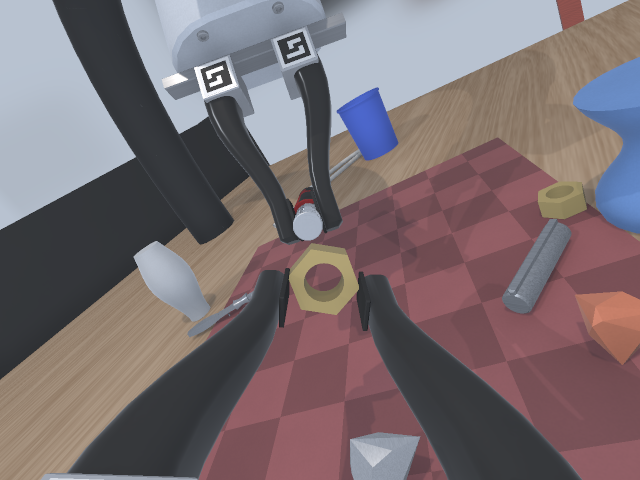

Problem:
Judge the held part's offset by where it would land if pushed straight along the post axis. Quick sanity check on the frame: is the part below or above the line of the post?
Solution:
Below
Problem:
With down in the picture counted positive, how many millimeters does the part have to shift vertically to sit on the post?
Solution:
-11.7 mm
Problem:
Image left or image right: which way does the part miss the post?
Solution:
Image right
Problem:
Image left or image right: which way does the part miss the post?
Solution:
Image right
